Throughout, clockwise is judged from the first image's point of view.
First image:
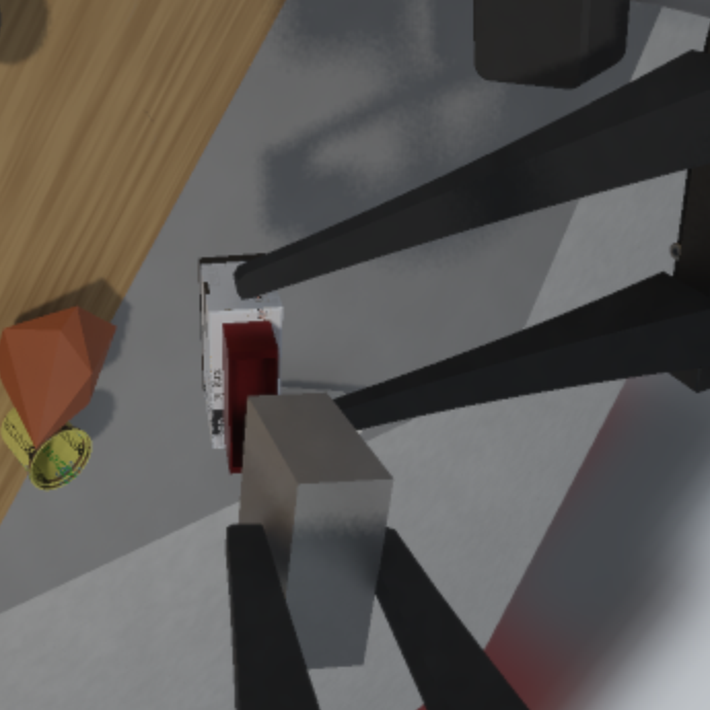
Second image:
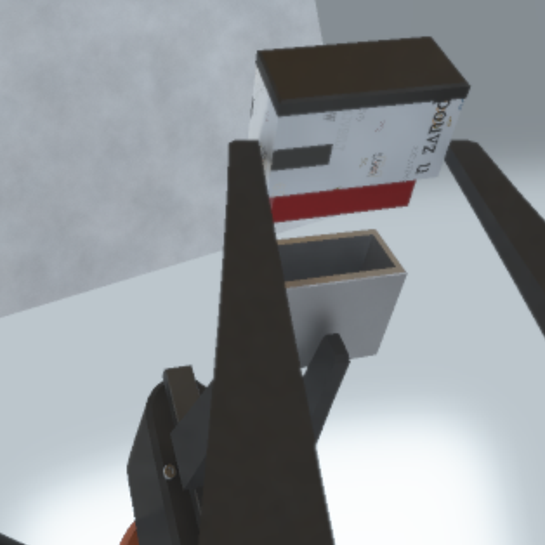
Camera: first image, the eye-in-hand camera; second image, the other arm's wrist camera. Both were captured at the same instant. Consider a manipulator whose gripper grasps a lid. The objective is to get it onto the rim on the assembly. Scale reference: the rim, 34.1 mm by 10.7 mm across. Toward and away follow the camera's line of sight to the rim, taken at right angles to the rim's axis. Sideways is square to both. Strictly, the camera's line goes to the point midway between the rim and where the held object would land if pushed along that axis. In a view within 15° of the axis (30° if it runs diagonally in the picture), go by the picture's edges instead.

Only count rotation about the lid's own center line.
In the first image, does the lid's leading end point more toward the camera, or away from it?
Away
